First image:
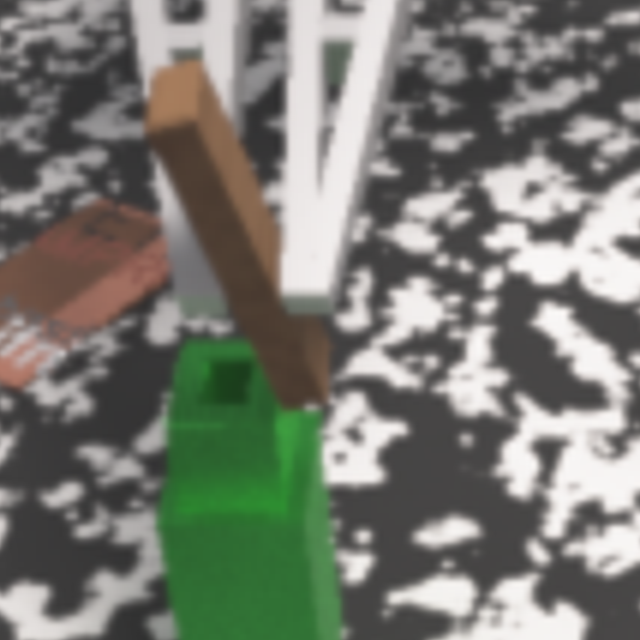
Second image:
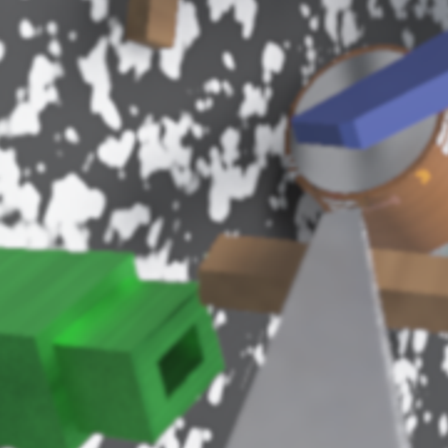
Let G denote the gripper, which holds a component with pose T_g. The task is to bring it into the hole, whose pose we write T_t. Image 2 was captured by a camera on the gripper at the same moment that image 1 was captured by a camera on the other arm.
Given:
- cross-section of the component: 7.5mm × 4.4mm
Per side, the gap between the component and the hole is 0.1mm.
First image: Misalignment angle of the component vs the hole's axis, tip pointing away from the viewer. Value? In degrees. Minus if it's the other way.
12.2
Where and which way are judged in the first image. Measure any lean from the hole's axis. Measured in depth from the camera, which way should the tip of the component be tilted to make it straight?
Toward the camera
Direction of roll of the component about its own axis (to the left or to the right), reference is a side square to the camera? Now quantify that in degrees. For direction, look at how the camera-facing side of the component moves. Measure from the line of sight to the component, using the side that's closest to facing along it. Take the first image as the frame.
Hard to tell from this view: somewhere between 27.0° left and 4.0° right. I'd look again from closer, or from another side.
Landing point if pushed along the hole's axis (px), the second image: [185, 267]
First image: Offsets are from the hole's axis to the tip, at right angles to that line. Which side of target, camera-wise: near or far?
Near.
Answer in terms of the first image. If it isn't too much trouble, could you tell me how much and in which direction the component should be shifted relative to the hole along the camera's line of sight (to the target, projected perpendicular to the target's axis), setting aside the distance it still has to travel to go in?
6 mm away from the camera
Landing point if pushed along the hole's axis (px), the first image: [311, 404]
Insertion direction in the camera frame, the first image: [0.07, 0.81, 0.58]
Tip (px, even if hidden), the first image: [308, 380]
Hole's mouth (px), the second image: [182, 361]
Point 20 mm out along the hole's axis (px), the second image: [348, 379]
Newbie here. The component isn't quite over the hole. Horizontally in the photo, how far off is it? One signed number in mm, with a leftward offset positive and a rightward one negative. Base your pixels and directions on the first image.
-8 mm
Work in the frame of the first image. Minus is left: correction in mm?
-8 mm
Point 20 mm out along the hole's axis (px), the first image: [201, 204]
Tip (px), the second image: [207, 269]
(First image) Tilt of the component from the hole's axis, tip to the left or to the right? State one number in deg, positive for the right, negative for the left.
13.3
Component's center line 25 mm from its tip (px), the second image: [441, 293]
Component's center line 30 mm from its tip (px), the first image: [203, 158]
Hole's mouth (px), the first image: [226, 379]
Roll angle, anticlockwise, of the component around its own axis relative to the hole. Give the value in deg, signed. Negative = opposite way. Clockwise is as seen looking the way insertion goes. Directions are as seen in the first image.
0.0
